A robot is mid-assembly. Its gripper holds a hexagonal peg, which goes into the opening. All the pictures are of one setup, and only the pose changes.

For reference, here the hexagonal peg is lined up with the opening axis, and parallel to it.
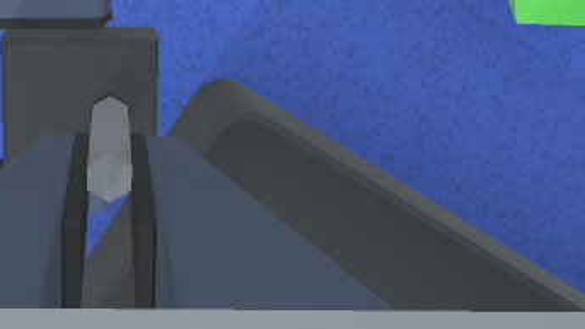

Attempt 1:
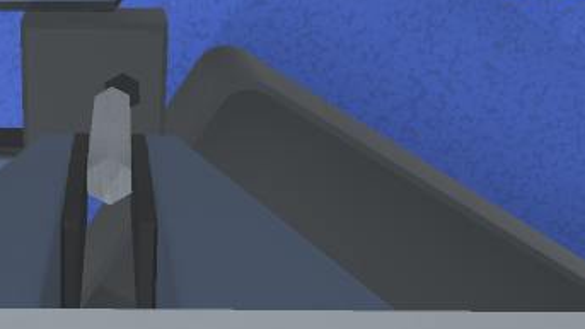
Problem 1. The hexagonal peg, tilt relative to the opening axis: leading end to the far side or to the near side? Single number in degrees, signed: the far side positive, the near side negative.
0
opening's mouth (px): [122, 92]
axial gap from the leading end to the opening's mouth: 12.7 mm

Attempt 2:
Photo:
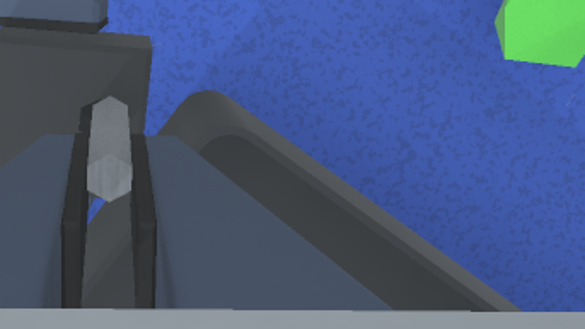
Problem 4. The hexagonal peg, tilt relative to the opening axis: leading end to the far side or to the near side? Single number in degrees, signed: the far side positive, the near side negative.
0
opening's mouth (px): [98, 120]
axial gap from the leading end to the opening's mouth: 0.2 mm

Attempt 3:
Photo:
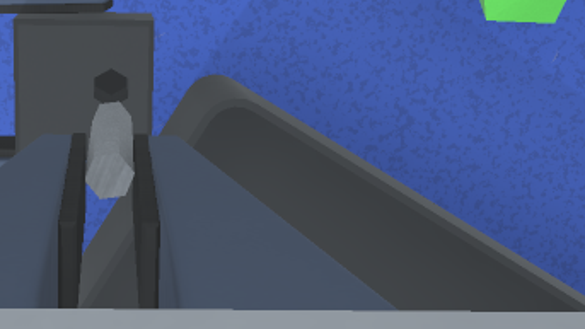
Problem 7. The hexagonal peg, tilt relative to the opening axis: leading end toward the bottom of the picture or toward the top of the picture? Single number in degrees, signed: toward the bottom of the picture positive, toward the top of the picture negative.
0
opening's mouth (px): [111, 88]
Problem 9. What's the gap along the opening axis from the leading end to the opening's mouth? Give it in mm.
Can't tell exactly from nearly end-on: roughly 4 to 22 mm. A side view would settle it.
